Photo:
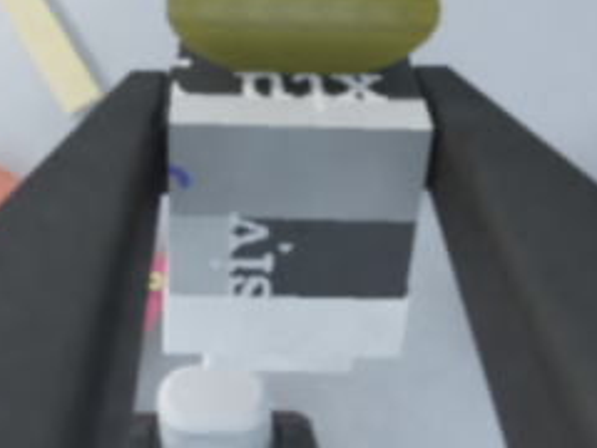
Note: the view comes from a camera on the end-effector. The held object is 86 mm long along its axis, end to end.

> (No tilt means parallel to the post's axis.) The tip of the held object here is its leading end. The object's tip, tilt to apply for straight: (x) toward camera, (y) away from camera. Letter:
y
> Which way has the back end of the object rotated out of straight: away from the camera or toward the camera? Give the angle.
Away from the camera, 8°
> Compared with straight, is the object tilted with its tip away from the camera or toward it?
It's tilted with its tip toward the camera.
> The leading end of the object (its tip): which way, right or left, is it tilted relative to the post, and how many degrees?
Left, 2°
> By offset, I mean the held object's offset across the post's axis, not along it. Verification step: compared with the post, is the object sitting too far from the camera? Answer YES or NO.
YES
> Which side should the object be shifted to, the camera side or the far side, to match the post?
The camera side, 5.0 mm.
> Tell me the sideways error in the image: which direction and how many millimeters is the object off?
Right, 11.4 mm
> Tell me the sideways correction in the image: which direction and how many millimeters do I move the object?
Left, 11.4 mm
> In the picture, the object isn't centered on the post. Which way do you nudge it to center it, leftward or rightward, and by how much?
Leftward, 11.4 mm
